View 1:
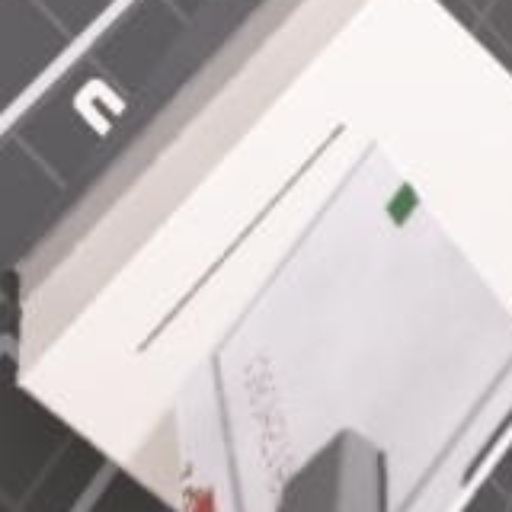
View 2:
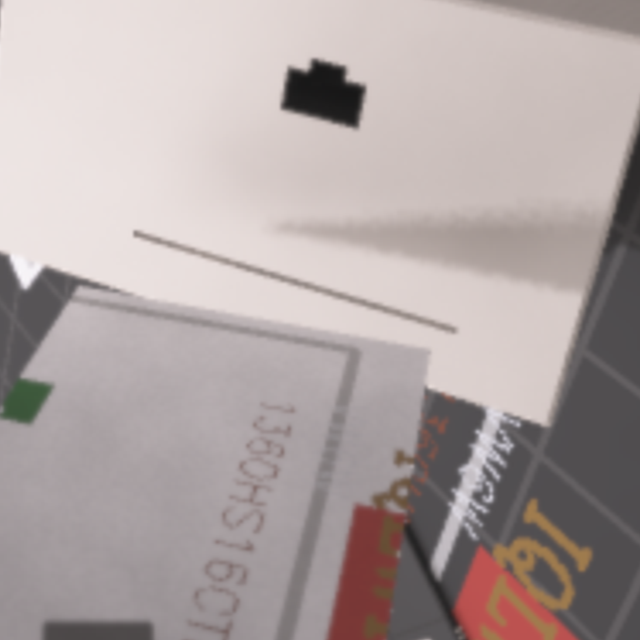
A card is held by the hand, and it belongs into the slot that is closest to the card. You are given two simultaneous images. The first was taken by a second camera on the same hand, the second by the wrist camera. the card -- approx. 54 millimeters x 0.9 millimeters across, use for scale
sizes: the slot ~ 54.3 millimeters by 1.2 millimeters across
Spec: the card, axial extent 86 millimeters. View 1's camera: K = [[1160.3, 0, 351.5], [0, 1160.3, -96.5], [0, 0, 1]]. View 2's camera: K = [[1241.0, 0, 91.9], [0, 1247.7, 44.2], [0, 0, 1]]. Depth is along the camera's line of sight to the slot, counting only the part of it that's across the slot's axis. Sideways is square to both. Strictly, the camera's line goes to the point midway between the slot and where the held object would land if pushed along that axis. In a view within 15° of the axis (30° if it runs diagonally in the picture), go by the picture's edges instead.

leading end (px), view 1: x=275, y=265
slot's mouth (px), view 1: x=242, y=237
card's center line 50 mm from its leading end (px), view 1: x=326, y=413
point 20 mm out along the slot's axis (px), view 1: x=261, y=276
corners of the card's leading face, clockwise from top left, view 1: x=366, y=141, x=370, y=144, x=183, y=390, x=179, y=388
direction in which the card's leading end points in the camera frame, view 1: [-0.19, -0.07, 0.98]
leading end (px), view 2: x=247, y=318
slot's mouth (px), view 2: x=288, y=280
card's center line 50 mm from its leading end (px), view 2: x=154, y=549
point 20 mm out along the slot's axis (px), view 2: x=255, y=343
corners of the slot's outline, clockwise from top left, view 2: x=140, y=232, x=450, y=325, x=448, y=332, x=139, y=238
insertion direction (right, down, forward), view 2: [0.38, -0.30, 0.87]
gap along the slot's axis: 16.9 mm
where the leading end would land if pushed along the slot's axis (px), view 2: x=275, y=266
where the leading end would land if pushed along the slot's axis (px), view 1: x=258, y=233
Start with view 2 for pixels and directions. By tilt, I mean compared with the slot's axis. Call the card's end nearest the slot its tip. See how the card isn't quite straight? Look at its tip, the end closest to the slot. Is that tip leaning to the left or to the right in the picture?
Left
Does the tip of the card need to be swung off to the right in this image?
Yes.
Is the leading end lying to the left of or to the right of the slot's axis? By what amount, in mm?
left, 2.8 mm
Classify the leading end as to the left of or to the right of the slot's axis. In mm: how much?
left, 2.8 mm
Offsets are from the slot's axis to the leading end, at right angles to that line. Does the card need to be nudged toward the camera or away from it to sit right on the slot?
Away from it
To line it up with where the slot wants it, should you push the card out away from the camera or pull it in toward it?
Push out
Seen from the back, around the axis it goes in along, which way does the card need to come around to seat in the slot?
Clockwise
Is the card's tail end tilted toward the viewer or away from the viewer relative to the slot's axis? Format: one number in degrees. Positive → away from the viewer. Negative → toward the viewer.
1
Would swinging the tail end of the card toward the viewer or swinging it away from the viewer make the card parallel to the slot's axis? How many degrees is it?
toward, 1 degree
